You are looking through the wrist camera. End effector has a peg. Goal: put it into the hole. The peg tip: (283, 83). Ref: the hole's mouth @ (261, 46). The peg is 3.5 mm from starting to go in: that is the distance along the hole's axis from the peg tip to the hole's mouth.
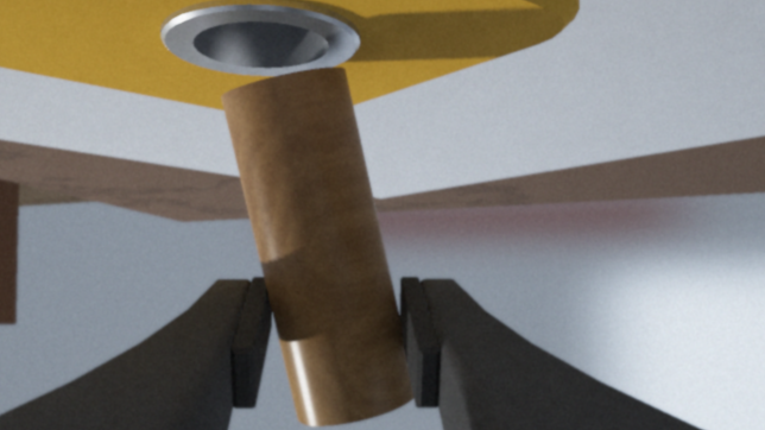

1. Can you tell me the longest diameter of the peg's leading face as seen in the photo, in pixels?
127 px

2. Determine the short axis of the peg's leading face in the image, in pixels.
17 px

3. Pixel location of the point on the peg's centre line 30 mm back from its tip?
(339, 328)

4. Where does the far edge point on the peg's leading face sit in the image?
(280, 92)

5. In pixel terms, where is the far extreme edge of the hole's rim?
(262, 67)

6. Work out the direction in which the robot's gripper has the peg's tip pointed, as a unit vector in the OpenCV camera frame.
[-0.22, -0.97, -0.12]

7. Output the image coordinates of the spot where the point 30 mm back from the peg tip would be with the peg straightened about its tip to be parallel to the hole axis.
(282, 338)

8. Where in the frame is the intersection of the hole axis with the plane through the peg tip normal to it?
(261, 76)

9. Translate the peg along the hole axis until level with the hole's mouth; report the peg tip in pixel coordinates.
(283, 54)

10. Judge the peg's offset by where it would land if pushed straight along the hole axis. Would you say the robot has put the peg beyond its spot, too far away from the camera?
Yes

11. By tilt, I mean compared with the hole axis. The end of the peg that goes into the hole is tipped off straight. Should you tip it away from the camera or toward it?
away

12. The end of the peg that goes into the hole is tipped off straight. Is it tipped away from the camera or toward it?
toward

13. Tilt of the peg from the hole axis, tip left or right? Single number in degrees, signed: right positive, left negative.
-14

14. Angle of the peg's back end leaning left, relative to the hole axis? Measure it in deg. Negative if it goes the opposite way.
-14
